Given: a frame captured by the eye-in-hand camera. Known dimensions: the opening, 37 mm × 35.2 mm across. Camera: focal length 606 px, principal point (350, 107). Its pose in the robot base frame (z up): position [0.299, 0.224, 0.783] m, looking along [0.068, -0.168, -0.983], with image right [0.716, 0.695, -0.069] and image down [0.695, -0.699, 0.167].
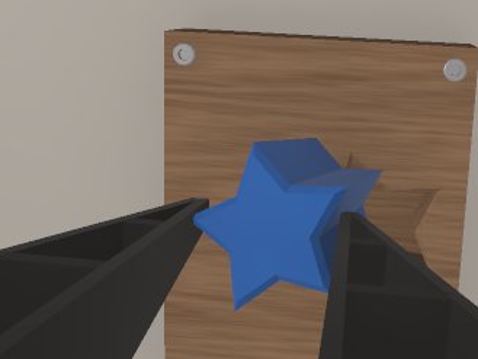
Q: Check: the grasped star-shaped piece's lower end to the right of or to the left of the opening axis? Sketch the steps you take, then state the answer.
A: Tip at (329, 199), opening at (372, 231)
Gap along the axis ≈ 5.1 mm
Pushed straight in, it lands at (331, 193)
Its miss has a component of 47.1 px to the left
Scale that way ≈ 3.92 px/mm
Offset = 47.1 / 3.92 = 12.0 mm
So: left
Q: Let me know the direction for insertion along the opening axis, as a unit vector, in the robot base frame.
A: [0.00, 0.00, -1.00]
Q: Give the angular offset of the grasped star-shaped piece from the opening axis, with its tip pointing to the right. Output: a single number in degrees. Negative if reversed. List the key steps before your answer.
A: Tip at (329, 199)
30 mm back along its center line: (295, 217)
If it were straight, that would be at (314, 247)
The difference has a component of 23.7 px to the left
At about 5.05 px/mm, that's 23.7 / 5.05 = 4.7 mm
Its back end leans asin(4.7 / 30) = 9° that way, so its tip points to the right
So: 9
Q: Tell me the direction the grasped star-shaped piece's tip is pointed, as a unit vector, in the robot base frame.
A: [0.23, -0.06, -0.97]
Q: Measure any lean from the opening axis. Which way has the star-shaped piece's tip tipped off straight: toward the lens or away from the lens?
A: Away from the lens, by 10°.
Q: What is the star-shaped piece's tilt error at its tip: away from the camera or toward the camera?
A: The tip is off by 10° away from the camera.
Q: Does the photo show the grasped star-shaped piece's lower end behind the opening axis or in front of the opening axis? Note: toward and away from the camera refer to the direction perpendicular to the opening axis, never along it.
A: in front
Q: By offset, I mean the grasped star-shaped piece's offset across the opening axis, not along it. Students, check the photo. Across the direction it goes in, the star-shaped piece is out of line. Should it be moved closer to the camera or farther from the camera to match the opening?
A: Farther
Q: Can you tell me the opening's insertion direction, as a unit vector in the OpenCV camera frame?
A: [0.07, -0.17, 0.98]
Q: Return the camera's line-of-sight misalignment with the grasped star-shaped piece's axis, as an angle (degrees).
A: 14
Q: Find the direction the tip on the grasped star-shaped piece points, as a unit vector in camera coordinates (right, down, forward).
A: [0.19, 0.03, 0.98]
